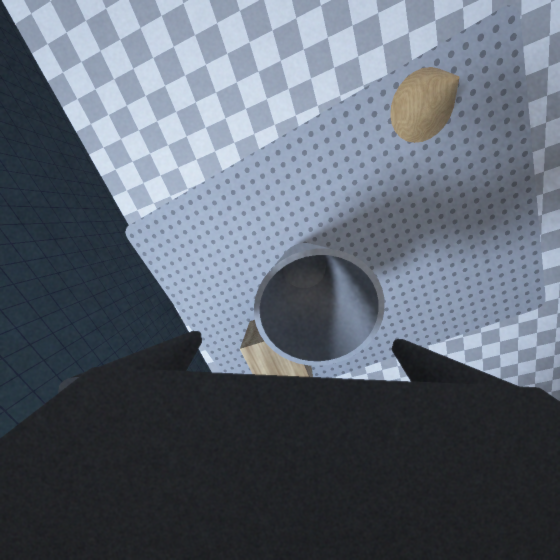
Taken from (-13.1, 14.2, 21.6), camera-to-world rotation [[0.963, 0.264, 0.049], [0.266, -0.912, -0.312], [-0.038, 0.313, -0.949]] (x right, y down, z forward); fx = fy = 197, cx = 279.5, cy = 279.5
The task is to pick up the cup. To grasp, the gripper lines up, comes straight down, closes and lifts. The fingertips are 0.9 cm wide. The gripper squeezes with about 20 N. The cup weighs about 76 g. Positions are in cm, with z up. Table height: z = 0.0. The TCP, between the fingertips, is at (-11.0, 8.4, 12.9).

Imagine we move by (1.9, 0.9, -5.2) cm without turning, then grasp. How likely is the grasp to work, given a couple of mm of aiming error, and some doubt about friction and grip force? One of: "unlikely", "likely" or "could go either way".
likely

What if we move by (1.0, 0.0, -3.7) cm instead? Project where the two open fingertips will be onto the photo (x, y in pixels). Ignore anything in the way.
(237, 310) and (379, 315)

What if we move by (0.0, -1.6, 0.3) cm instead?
(195, 364) and (381, 373)
